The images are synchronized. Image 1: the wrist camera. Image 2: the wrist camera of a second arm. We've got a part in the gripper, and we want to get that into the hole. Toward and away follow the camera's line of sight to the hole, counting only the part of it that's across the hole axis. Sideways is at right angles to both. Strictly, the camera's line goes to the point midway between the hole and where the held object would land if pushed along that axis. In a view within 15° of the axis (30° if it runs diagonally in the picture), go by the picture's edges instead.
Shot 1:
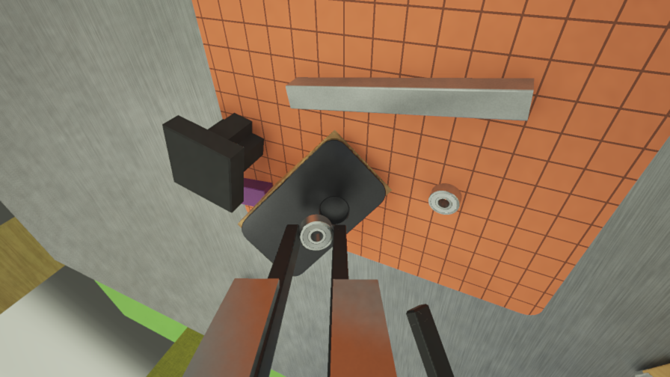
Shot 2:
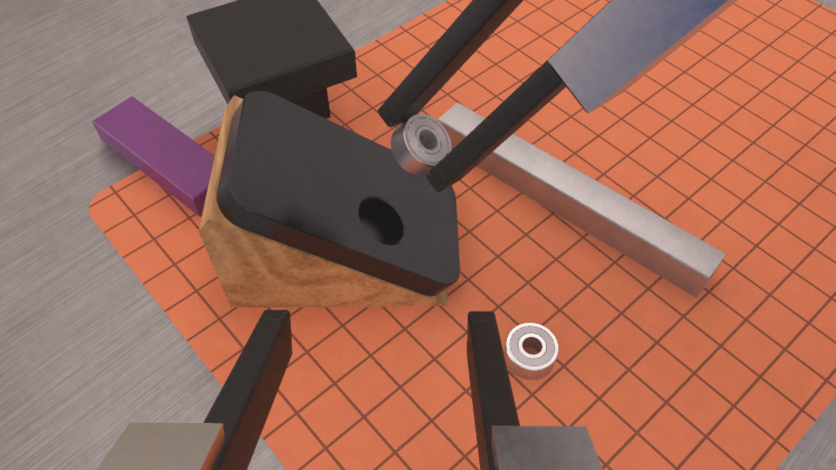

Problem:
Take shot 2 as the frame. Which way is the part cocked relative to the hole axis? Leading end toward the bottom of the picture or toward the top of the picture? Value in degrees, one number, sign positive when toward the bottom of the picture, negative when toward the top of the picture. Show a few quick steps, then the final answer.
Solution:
Leading end at (414, 149)
10 mm back along its center line: (431, 137)
If it were straight, that would be at (432, 132)
The difference has a component of 3.0 px toward the bottom of the picture
At about 3.07 px/mm, that's 3.0 / 3.07 = 1.0 mm
Its rear end leans asin(1.0 / 10) = 6° that way, so its leading end points toward the top of the picture
=> -6

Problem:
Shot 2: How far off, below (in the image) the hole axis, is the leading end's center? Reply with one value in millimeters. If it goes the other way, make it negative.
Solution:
-10.3

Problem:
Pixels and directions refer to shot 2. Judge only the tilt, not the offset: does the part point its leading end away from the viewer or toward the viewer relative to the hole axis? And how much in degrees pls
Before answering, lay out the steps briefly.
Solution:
If it were straight, the part would be seen about 54° from end-on
It's seen about 43° from end-on
Its rear end leans 54 - 43 = 11° toward the viewer, so its leading end points away from the viewer
=> 11 deg away

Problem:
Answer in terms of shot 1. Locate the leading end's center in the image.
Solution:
(315, 228)

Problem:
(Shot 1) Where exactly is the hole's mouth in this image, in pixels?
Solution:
(334, 210)

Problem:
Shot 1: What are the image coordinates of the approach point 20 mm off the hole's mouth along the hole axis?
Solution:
(333, 221)

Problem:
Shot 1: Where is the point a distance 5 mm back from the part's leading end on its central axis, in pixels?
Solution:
(316, 233)

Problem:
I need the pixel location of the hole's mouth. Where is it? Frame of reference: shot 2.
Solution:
(382, 220)

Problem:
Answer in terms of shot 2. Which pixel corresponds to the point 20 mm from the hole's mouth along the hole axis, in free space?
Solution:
(414, 191)

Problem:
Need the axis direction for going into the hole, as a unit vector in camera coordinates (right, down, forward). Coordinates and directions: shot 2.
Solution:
[-0.58, 0.48, 0.65]

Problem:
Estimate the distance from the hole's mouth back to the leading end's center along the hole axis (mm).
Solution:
31.6

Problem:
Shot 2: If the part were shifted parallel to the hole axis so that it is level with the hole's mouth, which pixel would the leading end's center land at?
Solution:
(364, 198)

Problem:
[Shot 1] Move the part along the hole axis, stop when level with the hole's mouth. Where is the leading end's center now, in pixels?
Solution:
(318, 211)

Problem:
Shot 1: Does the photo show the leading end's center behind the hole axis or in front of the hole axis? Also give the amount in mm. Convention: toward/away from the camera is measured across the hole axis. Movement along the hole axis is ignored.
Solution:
1.9 mm behind

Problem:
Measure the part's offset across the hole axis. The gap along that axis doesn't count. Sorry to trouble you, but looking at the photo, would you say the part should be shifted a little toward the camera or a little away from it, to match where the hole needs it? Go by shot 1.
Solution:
toward
